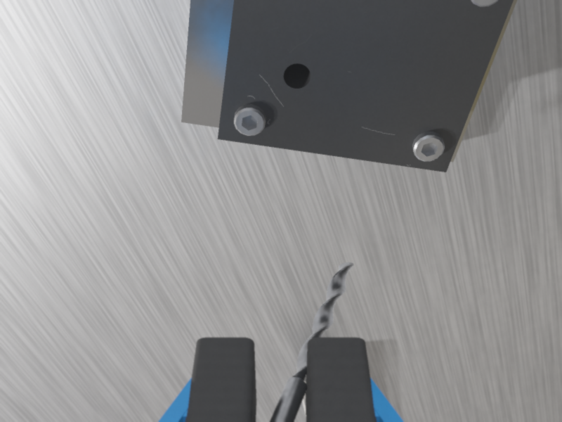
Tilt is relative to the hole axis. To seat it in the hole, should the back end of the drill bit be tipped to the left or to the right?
right
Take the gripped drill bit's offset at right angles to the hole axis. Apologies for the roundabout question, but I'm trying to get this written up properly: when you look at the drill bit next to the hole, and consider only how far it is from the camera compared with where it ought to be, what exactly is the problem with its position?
It's too far from the camera
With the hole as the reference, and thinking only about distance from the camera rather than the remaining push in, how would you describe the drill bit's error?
Further from the camera than the target
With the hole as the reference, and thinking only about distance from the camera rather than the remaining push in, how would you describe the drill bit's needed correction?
Closer to the camera
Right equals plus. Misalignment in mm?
6.1 mm
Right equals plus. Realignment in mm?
-6.1 mm
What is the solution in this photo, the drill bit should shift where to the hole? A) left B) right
A
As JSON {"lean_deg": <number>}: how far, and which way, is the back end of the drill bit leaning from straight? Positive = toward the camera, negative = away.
{"lean_deg": 2}
